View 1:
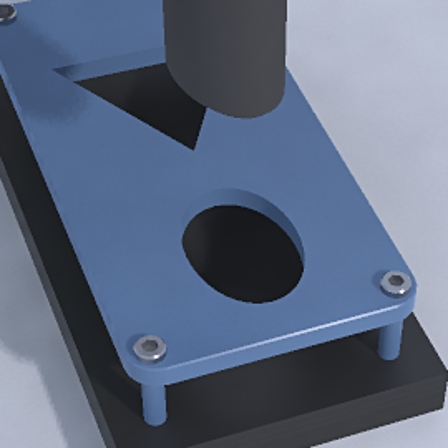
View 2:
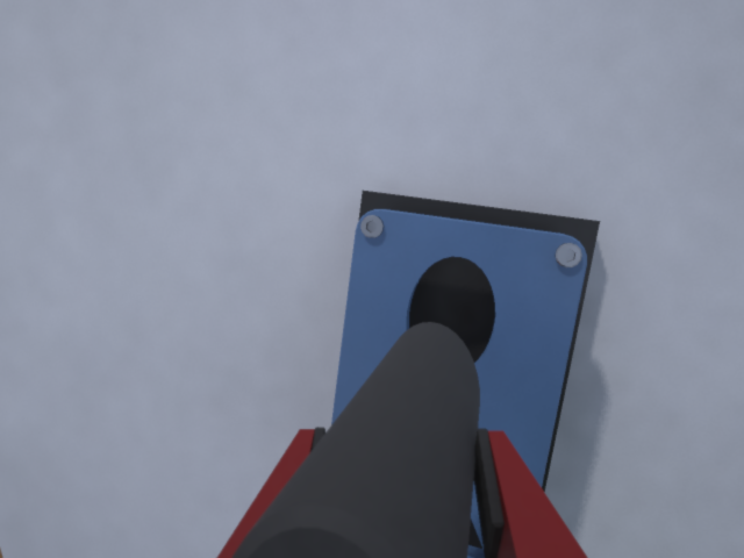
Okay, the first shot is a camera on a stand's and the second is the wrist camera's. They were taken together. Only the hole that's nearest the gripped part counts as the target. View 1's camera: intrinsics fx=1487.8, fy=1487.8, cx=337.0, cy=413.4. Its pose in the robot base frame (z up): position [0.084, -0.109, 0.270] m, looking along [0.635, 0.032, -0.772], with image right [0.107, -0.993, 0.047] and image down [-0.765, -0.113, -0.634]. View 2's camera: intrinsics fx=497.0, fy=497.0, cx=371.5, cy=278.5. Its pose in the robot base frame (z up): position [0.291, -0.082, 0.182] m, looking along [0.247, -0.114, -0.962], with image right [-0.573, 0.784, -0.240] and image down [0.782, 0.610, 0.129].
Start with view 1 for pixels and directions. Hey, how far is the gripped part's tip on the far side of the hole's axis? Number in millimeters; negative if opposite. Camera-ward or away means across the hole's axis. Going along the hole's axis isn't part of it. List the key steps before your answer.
View 1: tip at [224, 73], hole at [242, 243]
View 2: tip at [430, 394], hole at [449, 319]
Let g be the gap along the axis, d the offset away from view 1's camera, and s the offset to the right in view 1
s ≈ -3.5 mm
In view 1 it looks 35.1 mm out along the axis: 0.72 g + 0.7 d = 35.1
In view 2 it looks 17.1 mm out along the axis: 0.23 g + 0.97 d - 0.1 s = 17.1
Solving: g = 41.5 mm, d = 7.4 mm
Final answer: 7.4

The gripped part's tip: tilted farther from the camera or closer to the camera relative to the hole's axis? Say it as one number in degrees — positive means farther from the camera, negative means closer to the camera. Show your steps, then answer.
If it were straight, the gripped part would be seen about 52° from end-on
It's seen about 52° from end-on
Its back end leans 52 - 52 = 0°
Final answer: 0

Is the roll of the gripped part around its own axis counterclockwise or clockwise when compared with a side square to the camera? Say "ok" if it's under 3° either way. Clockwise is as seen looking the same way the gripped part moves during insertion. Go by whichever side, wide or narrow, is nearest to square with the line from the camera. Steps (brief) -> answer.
Across its tip, its midline runs from [183, 86] to [265, 60]
Square to the camera, that would run from [178, 73] to [270, 73]
So it's rolled about 27° counterclockwise
Final answer: counterclockwise

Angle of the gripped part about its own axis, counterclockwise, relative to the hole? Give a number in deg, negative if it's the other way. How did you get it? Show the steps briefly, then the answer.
Across its tip, its midline runs from [183, 86] to [265, 60]
Matched to the hole, that would run from [180, 82] to [267, 63]
So it's rolled about 8° counterclockwise
Final answer: 8
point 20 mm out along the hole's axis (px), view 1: [241, 176]
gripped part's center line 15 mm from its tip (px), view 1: [223, 12]
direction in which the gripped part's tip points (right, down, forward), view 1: [-0.05, 0.63, 0.77]
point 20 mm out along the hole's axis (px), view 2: [443, 335]
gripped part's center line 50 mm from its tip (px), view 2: [380, 535]
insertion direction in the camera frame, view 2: [0.24, -0.13, 0.96]
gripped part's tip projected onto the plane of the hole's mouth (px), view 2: [447, 346]
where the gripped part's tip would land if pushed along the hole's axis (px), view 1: [226, 220]
